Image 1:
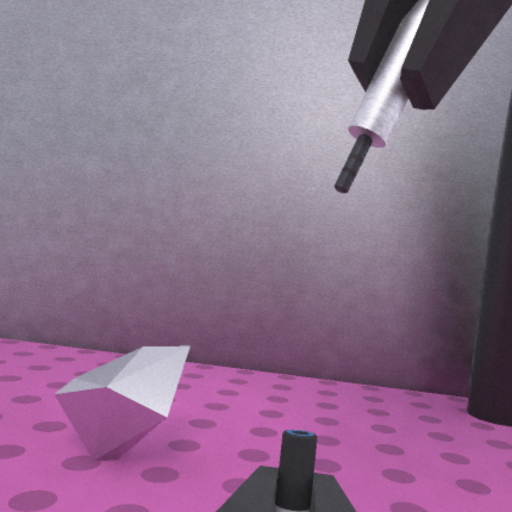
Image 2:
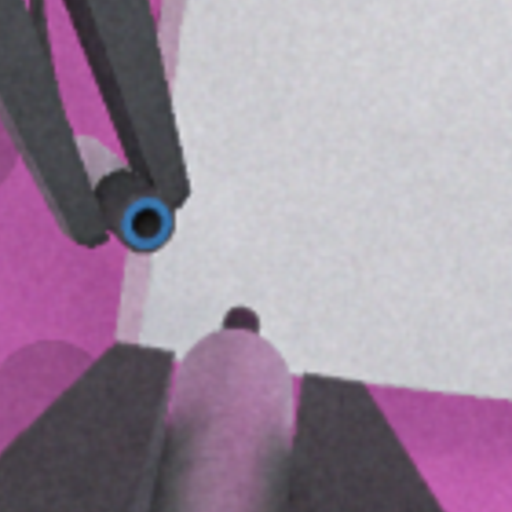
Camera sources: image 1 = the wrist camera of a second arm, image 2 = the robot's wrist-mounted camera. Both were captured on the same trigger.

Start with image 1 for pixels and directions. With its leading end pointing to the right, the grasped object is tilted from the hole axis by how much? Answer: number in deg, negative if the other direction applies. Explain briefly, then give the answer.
Leading end at [339, 191]
30 mm back along its center line: [396, 76]
If it were straight, that would be at [352, 68]
The difference has a component of 44.2 px to the right
At about 4.32 px/mm, that's 44.2 / 4.32 = 10.2 mm
Its tail end leans asin(10.2 / 30) = 20° that way, so its leading end points to the left
So: -20

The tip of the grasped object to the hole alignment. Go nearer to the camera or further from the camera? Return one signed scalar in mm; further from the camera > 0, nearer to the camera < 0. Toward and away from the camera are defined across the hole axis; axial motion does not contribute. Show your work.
Image 1: leading end at [339, 191], hole at [300, 432]
Image 2: leading end at [241, 322], hole at [147, 223]
Let g be the gap along the axis, d the offset away from image 1's camera, and s the offset to the right in image 1
s ≈ 3.1 mm
In image 1 it looks 52.6 mm out along the axis: 0.98 g + 0.18 d = 52.6
In image 2 it looks 12.1 mm out along the axis: 0.32 g + 0.84 d - 0.43 s = 12.1
Solving: g = 54.6 mm, d = -4.8 mm
So: +4.8
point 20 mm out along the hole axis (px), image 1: [310, 341]
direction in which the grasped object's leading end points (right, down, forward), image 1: [-0.44, 0.89, -0.07]
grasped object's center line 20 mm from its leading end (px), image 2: [230, 418]
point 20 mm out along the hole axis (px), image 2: [189, 263]
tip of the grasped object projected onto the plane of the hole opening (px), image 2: [111, 198]
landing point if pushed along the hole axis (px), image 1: [314, 438]
